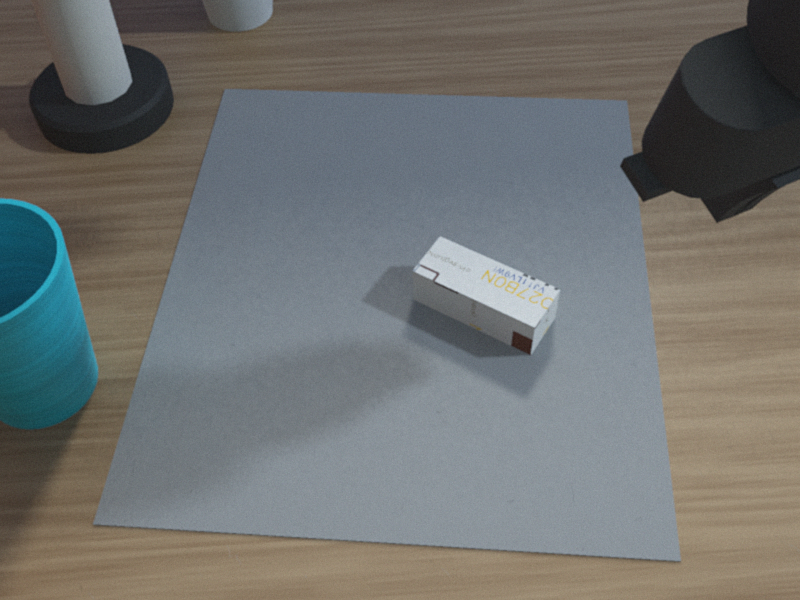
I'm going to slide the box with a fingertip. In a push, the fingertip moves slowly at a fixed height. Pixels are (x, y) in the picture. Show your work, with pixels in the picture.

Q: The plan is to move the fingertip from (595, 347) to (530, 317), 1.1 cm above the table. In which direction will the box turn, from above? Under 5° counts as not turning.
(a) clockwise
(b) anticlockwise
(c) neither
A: Center of mass: (484, 294)
The line of the push goes through the center of mass.
That leaves almost no lever to turn it.
Answer: c
